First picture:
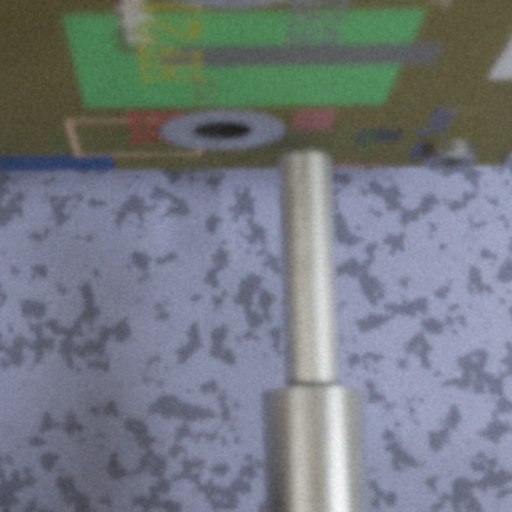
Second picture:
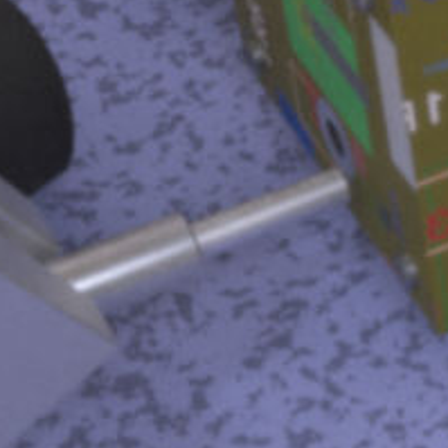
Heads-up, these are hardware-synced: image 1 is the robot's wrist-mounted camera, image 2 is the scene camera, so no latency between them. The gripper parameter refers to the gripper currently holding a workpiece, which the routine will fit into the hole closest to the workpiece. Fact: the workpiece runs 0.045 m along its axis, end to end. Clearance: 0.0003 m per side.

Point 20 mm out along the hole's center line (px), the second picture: (161, 205)
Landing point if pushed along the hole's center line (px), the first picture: (303, 132)

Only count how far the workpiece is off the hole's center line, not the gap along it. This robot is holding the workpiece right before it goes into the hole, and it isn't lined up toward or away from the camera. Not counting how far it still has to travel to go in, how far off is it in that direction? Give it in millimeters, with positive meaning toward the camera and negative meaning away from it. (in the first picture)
-1.3 mm

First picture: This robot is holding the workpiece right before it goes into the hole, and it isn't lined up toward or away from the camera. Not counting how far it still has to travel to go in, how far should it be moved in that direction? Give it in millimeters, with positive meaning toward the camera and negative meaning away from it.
+1.3 mm
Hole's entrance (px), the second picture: (335, 138)
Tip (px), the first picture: (304, 152)
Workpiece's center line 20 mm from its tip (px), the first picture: (314, 420)
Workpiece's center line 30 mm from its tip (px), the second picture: (79, 287)
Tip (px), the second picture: (347, 182)

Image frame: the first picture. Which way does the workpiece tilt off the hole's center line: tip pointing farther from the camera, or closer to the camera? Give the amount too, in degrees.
0°
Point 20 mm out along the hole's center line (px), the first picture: (227, 397)
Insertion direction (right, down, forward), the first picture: [0.00, -0.97, 0.26]
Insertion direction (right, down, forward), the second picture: [0.84, -0.36, 0.40]
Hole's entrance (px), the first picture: (222, 130)
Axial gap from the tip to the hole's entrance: 1.6 mm
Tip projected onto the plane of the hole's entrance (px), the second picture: (360, 177)

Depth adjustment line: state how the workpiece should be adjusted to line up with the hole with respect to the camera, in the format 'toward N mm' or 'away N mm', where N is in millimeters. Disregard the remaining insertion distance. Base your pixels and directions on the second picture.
away 4.0 mm

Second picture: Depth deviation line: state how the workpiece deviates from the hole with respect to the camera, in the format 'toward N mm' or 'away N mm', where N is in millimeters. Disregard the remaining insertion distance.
toward 4.0 mm

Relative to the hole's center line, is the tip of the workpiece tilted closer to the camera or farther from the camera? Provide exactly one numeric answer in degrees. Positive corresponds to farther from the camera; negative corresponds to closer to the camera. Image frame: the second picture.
0
